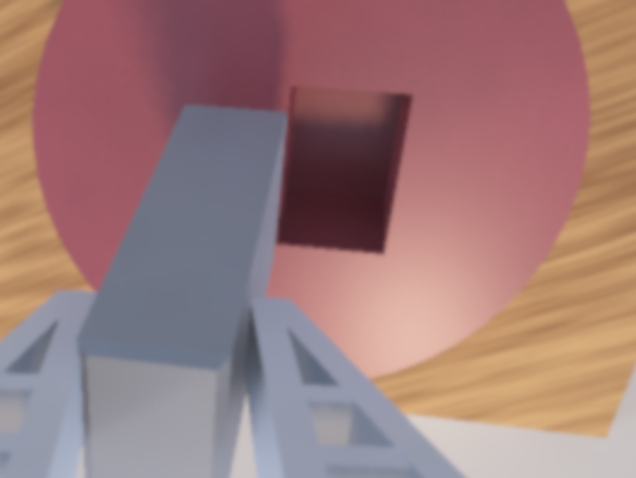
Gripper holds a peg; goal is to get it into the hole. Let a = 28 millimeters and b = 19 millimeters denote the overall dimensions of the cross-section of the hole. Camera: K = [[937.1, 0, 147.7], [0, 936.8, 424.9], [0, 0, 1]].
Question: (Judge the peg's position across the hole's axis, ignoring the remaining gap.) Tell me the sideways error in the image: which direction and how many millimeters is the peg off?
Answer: Left, 16.9 mm
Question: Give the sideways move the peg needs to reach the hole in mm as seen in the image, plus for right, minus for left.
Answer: +16.9 mm
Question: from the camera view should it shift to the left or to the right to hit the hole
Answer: to the right
